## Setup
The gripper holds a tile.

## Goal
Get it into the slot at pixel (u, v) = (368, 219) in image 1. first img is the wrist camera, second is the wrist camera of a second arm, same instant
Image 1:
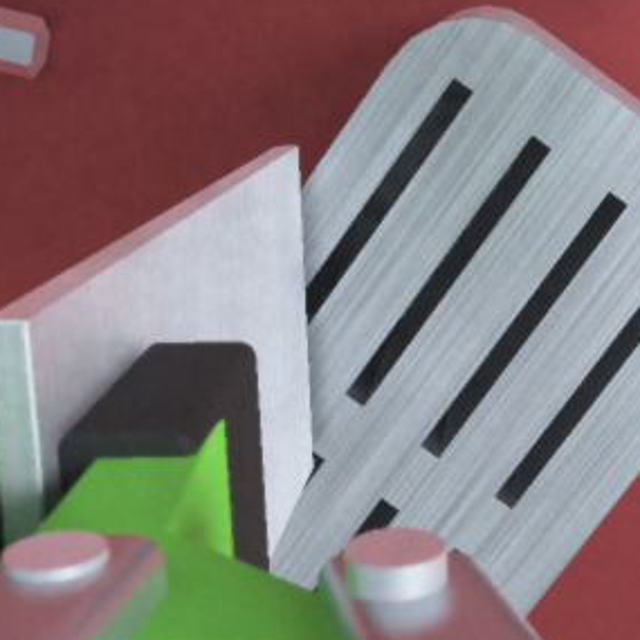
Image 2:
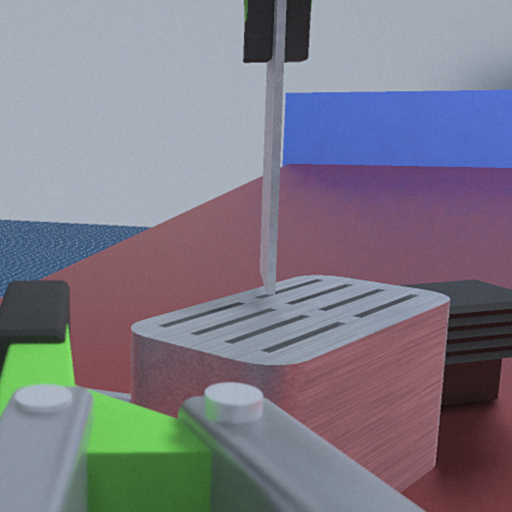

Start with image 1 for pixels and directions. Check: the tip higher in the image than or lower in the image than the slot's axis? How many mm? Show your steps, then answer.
Tip at [295, 310], slot at [368, 219]
Gap along the axis ≈ 4.3 mm
Pushed straight in, it lands at [300, 302]
Its miss has a component of 83.4 px toward the bottom of the picture
Scale that way ≈ 7.85 px/mm
Offset = 83.4 / 7.85 = 10.6 mm
So: lower, 10.6 mm

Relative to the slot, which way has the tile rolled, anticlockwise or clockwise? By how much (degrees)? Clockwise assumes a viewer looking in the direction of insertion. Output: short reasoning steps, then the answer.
Across its tip, its midline runs from [285, 310] to [306, 310]
Matched to the slot, that would run from [287, 304] to [304, 316]
So it's rolled about 37° anticlockwise
So: anticlockwise, 37 degrees

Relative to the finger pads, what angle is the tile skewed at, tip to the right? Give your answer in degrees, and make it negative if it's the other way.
0

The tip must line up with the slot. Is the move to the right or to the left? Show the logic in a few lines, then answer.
Tip at [295, 310], slot at [368, 219]
Gap along the axis ≈ 4.3 mm
Pushed straight in, it lands at [300, 302]
Its miss has a component of 70.3 px to the left
Scale that way ≈ 7.95 px/mm
Offset = 70.3 / 7.95 = 8.8 mm
So: right
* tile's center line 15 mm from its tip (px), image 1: [274, 338]
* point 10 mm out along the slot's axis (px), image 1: [359, 233]
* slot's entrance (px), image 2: [290, 288]
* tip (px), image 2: [266, 282]
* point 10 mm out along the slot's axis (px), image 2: [292, 260]
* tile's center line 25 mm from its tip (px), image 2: [269, 208]
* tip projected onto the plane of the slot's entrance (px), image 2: [266, 294]
